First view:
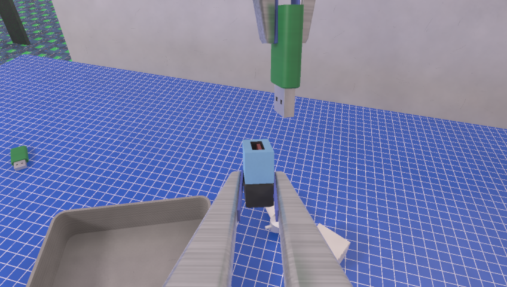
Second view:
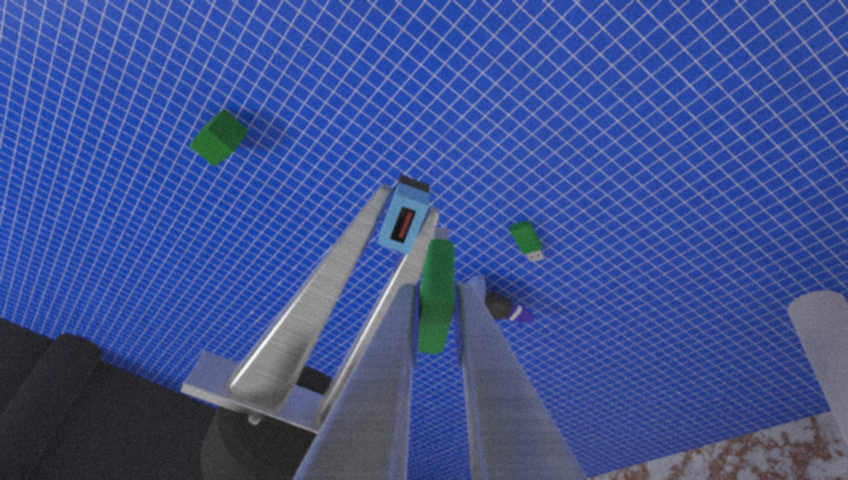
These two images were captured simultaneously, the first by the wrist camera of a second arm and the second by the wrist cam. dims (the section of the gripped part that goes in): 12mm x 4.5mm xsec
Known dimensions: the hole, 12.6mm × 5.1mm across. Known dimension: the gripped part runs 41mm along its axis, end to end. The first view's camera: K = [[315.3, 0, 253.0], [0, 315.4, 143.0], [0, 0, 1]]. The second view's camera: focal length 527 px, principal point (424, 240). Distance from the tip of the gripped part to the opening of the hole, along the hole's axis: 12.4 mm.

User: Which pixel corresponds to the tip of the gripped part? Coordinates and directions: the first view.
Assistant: (283, 113)
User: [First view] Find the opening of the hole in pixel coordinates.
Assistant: (257, 145)
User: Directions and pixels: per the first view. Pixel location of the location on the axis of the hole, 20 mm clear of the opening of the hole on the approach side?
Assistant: (256, 96)
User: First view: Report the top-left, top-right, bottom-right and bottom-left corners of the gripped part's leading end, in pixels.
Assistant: (273, 110), (283, 109), (294, 117), (283, 118)
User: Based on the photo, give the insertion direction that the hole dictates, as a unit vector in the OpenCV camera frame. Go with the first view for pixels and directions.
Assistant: [0.01, 0.96, 0.28]
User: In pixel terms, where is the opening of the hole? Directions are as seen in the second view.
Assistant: (402, 225)
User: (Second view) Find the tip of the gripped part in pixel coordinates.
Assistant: (438, 244)
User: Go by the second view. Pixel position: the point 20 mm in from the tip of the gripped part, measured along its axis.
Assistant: (436, 279)
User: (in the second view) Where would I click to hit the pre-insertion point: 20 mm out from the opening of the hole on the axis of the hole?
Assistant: (399, 250)
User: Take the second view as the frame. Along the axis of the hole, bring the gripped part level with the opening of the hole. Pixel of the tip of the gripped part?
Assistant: (438, 228)
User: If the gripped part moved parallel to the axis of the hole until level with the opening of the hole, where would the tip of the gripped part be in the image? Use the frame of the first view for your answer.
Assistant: (283, 142)
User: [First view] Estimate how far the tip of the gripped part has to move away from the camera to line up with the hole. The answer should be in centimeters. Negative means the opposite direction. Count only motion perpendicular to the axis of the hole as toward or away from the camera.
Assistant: -0.45
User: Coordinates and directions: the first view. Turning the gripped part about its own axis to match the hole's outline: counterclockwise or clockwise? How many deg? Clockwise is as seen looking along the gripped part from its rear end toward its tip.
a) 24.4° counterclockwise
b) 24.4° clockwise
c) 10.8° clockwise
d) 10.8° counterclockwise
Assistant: c
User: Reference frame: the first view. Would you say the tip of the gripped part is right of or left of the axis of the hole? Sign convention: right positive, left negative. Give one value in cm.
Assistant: 1.09
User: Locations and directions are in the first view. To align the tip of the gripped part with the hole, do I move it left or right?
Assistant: left
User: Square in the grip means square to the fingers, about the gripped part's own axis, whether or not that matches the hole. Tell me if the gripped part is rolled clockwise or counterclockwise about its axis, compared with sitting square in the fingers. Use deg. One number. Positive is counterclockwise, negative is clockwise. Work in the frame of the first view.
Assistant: -11.1
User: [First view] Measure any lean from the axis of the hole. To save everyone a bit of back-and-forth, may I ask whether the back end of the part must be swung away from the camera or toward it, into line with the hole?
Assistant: Away
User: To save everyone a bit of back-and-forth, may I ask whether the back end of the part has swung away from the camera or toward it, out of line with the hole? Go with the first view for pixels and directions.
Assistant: Toward
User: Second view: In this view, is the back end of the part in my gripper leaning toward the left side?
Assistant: Yes
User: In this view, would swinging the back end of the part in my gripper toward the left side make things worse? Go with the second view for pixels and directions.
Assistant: Yes
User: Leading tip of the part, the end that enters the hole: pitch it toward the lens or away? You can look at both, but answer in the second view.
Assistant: Away
